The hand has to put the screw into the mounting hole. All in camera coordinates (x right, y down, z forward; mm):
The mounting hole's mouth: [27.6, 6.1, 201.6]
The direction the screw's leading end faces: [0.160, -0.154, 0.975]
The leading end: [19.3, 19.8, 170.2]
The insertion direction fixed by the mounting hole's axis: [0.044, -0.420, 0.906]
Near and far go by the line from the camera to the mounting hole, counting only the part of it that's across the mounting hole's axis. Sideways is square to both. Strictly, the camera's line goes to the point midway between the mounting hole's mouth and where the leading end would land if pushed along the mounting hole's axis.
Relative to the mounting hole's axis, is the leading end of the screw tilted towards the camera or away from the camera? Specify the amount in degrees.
away, 17 degrees
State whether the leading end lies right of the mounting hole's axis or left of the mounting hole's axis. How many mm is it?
left, 6.5 mm
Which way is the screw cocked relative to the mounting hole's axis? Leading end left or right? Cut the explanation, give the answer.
right
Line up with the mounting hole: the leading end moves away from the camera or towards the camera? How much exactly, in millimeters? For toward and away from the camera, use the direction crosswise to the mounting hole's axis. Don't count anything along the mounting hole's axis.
away, 2.0 mm
